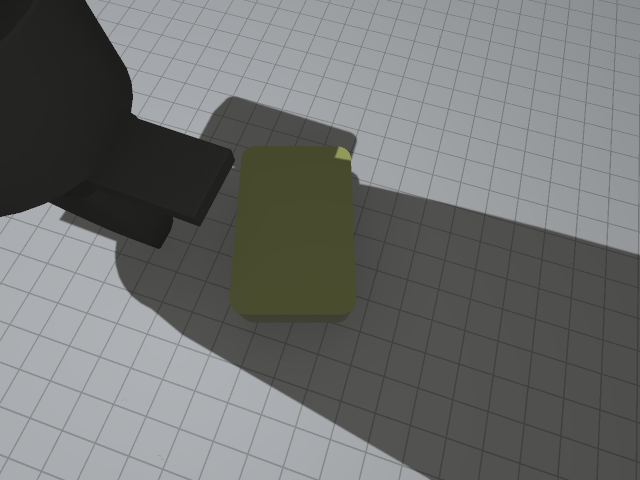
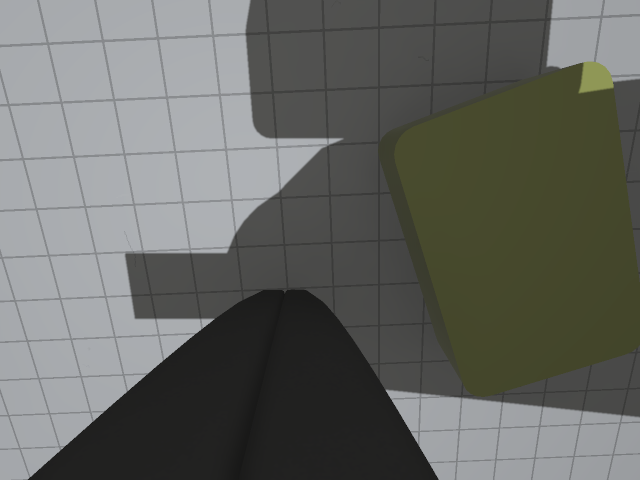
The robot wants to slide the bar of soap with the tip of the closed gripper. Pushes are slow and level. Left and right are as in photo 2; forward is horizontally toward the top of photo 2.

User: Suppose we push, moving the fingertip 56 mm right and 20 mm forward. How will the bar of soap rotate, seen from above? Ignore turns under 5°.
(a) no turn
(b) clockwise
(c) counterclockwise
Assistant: a

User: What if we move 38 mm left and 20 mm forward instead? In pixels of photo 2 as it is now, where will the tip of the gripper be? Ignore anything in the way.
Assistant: (155, 245)

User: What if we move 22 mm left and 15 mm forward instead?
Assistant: (212, 260)
